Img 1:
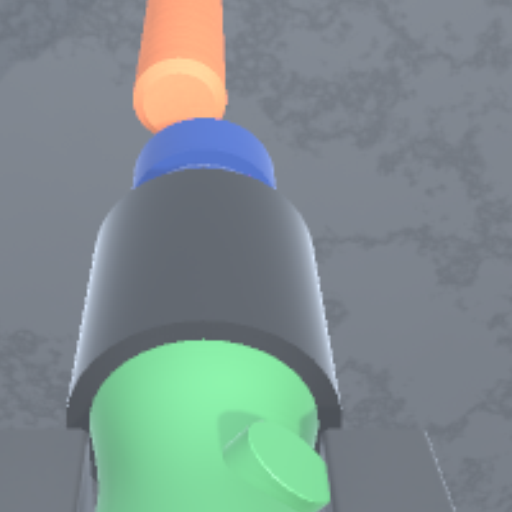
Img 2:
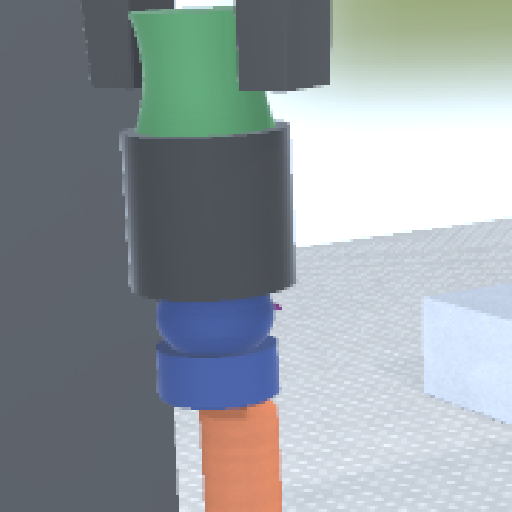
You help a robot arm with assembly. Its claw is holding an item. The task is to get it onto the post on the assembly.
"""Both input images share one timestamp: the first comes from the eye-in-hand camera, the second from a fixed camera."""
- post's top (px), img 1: [179, 105]
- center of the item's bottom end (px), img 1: [204, 177]
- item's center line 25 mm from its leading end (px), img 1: [204, 293]
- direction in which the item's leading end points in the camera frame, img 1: [0.00, -0.43, 0.90]
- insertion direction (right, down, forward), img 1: [0.00, -0.43, 0.90]
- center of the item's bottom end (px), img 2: [219, 393]
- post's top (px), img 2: [238, 400]
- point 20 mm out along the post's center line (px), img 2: [232, 287]
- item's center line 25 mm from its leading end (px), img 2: [211, 247]
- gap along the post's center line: 3.9 mm
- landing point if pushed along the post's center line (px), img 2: [220, 416]
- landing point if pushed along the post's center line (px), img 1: [204, 162]
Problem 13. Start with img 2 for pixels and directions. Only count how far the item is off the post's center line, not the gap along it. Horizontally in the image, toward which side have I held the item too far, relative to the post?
The left.
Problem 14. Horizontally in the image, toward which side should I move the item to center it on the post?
The right.
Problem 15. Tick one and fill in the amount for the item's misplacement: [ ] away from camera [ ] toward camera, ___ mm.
Toward camera, 9.9 mm
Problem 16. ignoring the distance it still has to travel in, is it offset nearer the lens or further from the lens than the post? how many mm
nearer the lens, 9.9 mm
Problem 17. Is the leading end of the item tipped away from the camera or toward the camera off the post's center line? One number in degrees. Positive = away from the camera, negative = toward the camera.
0
